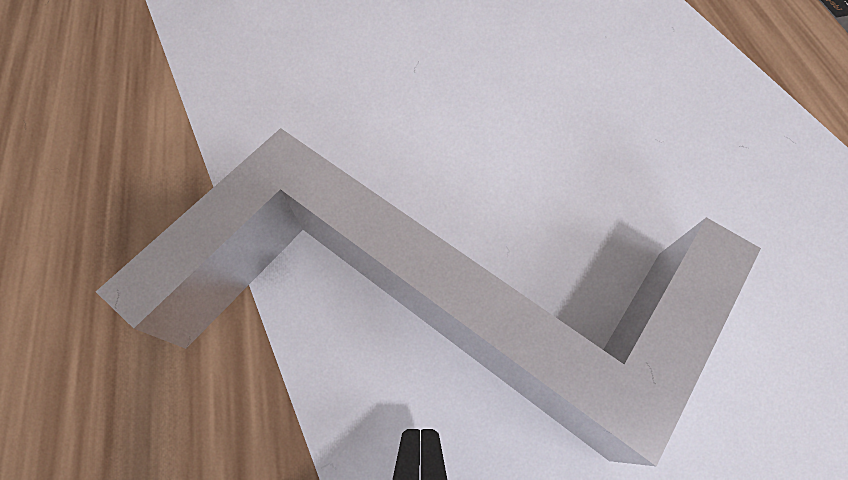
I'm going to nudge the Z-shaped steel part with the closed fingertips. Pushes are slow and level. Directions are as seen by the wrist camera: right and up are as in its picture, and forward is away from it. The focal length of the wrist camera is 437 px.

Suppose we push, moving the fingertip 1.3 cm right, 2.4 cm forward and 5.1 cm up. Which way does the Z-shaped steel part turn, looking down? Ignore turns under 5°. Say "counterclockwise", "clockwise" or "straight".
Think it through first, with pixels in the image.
The push goes from (420, 436) to (459, 247).
In the image, it goes mostly up.
The center of mass is at (436, 285).
The push's line passes right of the center of mass.
Pushing up, right of the center of mass, turns it counterclockwise.
Answer: counterclockwise

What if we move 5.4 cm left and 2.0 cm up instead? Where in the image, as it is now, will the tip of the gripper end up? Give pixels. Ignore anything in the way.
(223, 365)
